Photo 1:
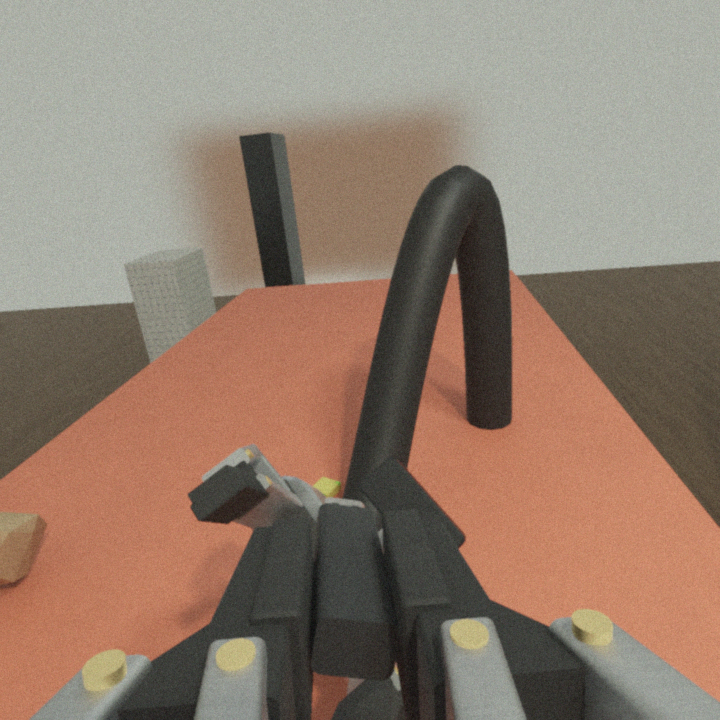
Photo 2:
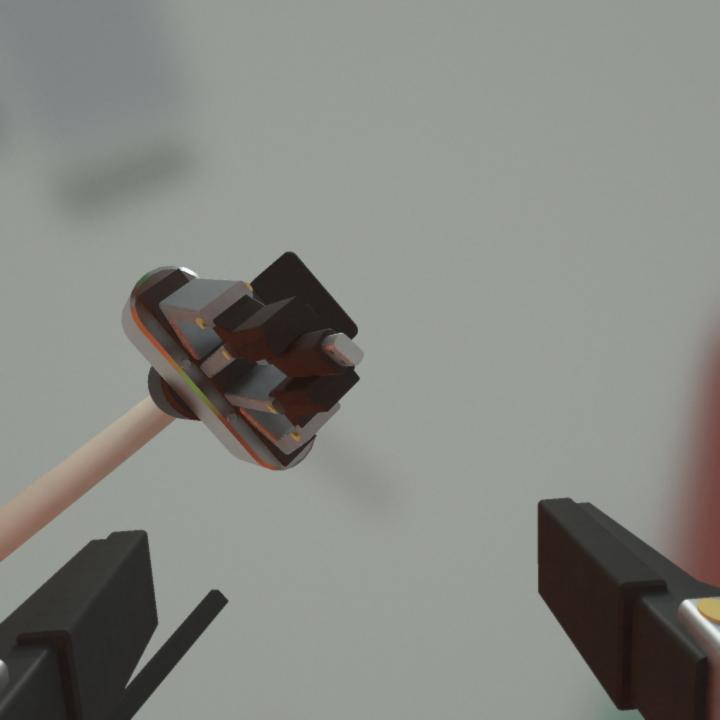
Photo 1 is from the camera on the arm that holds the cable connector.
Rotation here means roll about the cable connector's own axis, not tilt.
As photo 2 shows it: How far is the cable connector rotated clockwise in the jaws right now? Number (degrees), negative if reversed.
-12.7
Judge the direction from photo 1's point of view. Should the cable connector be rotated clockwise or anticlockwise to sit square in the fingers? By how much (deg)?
anticlockwise, 12.7°
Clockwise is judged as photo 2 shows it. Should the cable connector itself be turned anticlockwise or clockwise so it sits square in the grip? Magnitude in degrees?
clockwise, 12.7°
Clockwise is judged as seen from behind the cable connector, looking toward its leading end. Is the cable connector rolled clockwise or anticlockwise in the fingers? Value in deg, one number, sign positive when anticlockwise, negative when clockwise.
-12.7
